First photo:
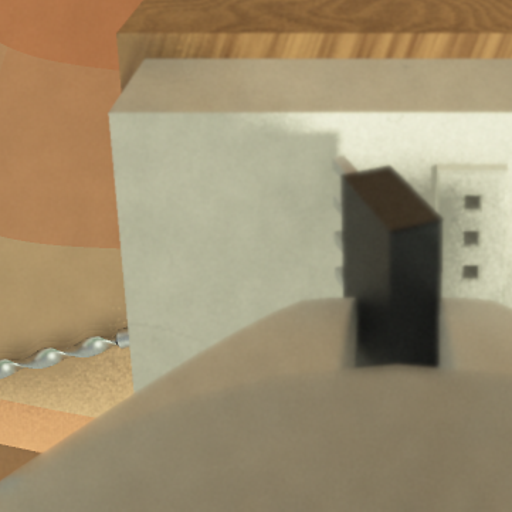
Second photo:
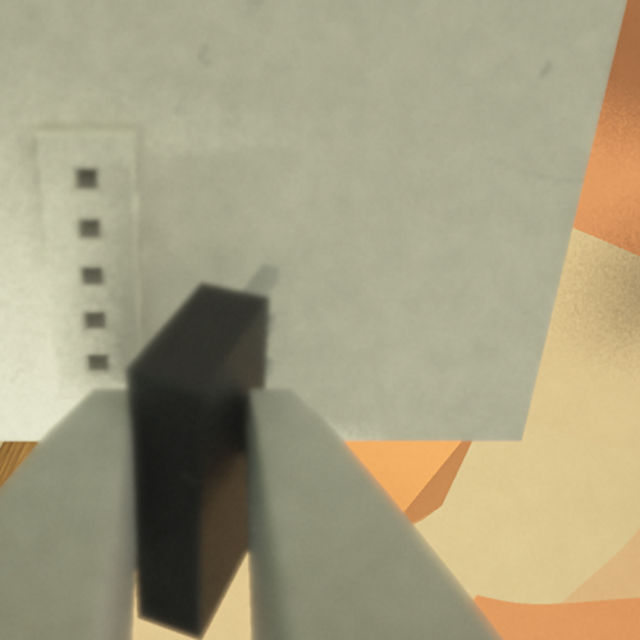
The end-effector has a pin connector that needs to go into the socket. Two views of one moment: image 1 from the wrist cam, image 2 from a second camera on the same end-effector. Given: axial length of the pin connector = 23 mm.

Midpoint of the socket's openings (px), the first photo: (470, 273)
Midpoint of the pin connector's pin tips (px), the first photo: (339, 235)
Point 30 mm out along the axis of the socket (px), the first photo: (490, 432)
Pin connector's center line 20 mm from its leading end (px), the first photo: (405, 322)
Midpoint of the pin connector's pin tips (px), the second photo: (265, 363)
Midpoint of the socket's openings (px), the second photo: (92, 277)
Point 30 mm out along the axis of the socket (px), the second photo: (51, 492)
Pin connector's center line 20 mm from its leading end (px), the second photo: (180, 494)
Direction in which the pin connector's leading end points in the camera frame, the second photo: [0.40, -0.48, 0.78]
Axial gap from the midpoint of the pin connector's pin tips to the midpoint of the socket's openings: 3.6 mm
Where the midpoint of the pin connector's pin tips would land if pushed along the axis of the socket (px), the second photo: (263, 343)
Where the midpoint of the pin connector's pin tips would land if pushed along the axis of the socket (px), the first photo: (341, 221)
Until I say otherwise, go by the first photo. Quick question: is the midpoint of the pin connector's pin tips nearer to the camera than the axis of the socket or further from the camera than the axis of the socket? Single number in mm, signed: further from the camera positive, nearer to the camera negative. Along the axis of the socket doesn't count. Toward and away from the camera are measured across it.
-7.9
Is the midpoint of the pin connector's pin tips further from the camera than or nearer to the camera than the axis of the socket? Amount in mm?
Nearer, 7.9 mm
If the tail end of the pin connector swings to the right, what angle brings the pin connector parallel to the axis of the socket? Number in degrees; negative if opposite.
-24
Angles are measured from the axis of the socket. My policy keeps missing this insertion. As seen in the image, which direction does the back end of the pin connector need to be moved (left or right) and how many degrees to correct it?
Left, 24 degrees
